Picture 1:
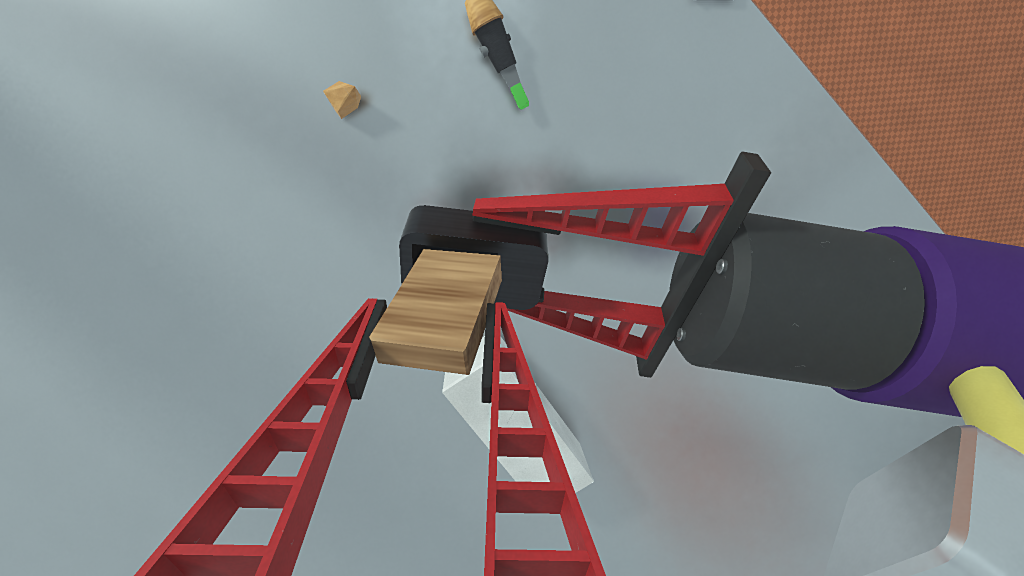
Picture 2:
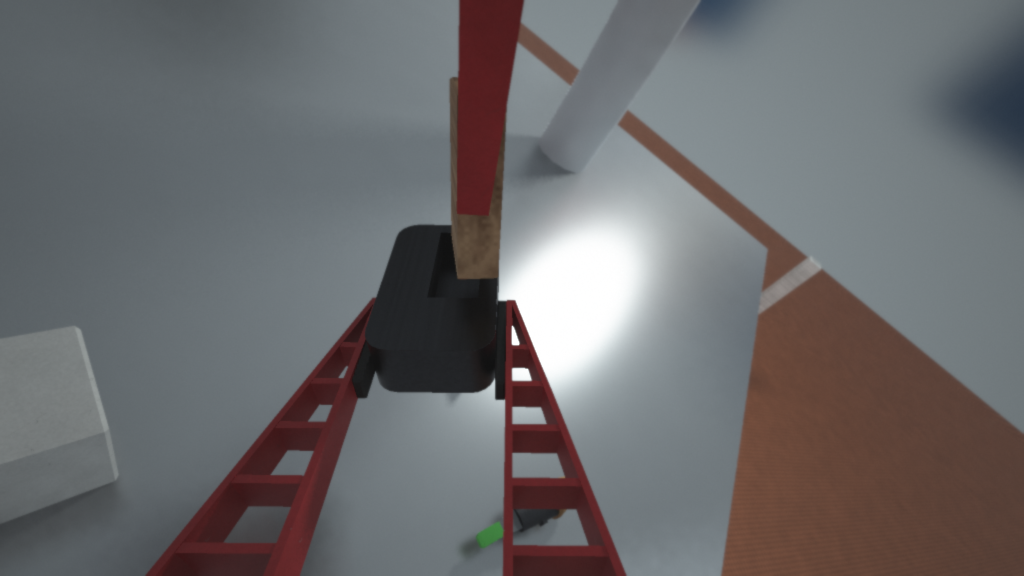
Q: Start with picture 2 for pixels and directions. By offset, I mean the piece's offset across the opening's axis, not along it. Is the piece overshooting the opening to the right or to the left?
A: right

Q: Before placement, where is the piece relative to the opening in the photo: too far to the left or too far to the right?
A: It's too far to the right.

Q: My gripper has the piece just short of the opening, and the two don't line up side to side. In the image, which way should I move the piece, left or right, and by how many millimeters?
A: Left, 4 mm

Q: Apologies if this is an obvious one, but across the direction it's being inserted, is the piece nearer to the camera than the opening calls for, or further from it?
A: nearer

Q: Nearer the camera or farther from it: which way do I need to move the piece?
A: Farther from it.

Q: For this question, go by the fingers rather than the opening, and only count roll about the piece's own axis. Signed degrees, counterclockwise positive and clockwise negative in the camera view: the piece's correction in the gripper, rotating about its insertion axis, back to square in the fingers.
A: -4.5°

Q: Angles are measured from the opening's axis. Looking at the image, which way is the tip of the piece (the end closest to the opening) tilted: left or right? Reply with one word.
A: left

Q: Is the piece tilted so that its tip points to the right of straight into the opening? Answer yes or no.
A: no

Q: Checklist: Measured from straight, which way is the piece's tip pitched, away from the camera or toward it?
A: The tip is pitched 10.1° toward the camera.

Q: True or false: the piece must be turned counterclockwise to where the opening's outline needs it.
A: False
